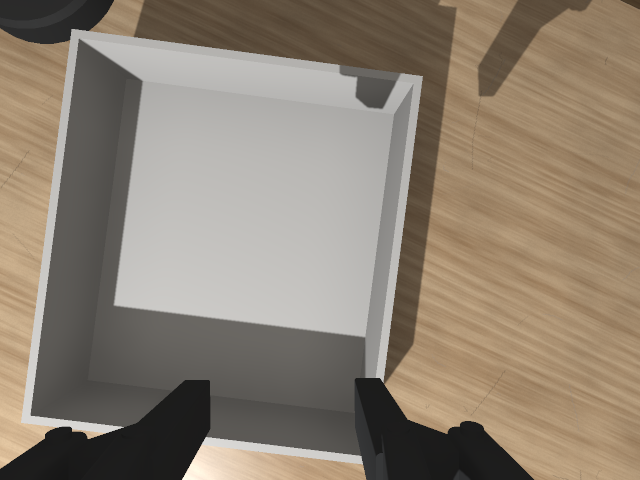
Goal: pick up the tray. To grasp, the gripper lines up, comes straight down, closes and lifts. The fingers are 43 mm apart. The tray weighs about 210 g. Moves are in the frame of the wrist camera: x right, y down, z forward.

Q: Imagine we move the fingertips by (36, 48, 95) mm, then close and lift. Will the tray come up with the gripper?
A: No.

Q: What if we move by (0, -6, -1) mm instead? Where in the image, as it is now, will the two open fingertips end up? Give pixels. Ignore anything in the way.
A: (209, 385) and (354, 383)

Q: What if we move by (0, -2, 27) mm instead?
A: (230, 368) and (348, 367)

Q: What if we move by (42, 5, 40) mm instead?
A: (343, 374) and (450, 372)

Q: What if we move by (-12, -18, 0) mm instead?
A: (170, 343) and (314, 341)

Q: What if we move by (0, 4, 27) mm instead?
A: (231, 385) and (348, 384)

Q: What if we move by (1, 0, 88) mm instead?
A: (259, 333) and (340, 332)

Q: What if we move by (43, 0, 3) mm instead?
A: (353, 401) and (494, 399)
